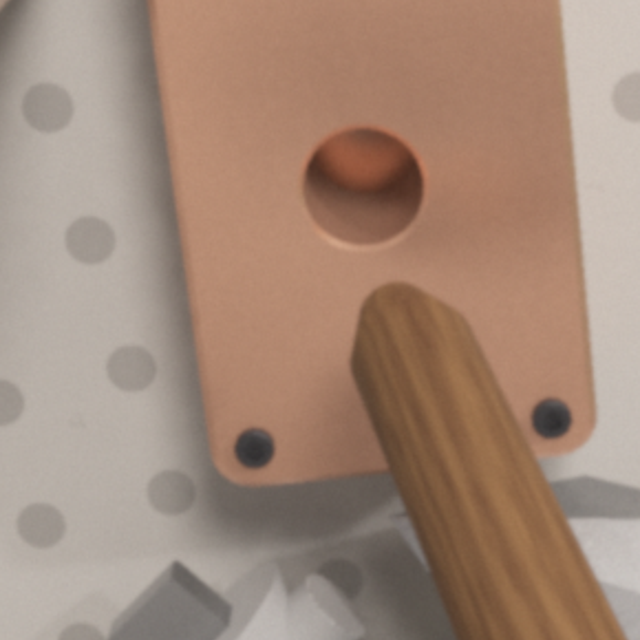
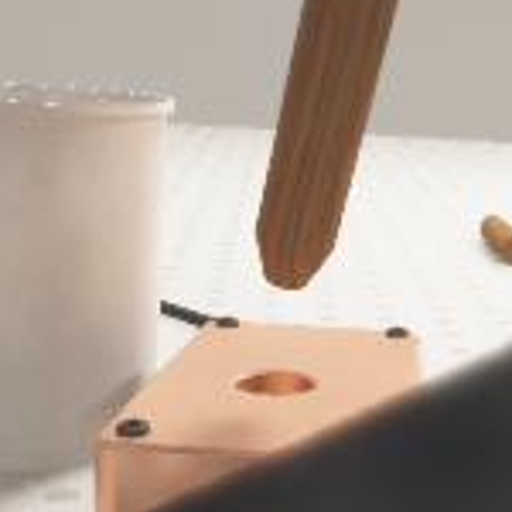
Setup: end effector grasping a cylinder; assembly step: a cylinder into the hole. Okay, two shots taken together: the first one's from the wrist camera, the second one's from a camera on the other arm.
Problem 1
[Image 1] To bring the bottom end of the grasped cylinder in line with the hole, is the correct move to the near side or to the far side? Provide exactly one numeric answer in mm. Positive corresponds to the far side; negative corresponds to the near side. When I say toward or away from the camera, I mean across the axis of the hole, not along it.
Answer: -7.7
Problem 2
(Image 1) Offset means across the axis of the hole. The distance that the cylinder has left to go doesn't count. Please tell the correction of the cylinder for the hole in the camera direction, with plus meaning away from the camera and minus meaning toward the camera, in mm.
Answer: -7.7 mm
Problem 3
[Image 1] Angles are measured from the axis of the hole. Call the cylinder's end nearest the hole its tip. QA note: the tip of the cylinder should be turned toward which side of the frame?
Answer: Right
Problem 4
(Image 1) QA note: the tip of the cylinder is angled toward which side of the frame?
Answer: Left
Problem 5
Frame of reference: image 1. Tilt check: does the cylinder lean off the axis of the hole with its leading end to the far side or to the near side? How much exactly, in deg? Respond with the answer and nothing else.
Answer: 16° to the near side
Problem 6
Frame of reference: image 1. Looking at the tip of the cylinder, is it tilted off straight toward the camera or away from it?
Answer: Toward
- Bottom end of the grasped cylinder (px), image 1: [393, 311]
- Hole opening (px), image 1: [363, 188]
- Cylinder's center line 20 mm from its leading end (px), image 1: [444, 425]
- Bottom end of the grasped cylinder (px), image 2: [285, 278]
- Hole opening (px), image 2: [275, 382]
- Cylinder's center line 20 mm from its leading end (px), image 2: [310, 171]
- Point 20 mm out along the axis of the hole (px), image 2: [277, 271]
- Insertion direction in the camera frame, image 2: [-0.07, 0.97, 0.24]
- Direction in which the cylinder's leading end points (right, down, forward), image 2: [-0.30, 0.81, 0.50]
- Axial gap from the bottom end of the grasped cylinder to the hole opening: 20.5 mm
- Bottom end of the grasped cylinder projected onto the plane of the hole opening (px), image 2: [282, 397]
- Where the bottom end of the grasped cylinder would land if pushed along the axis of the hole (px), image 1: [394, 254]
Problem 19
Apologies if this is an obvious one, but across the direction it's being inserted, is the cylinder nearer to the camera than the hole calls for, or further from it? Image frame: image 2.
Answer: nearer
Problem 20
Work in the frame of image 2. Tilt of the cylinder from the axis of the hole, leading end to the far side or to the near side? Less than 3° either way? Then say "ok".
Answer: Far side
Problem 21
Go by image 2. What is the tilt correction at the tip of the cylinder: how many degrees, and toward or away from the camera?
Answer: 19° toward the camera
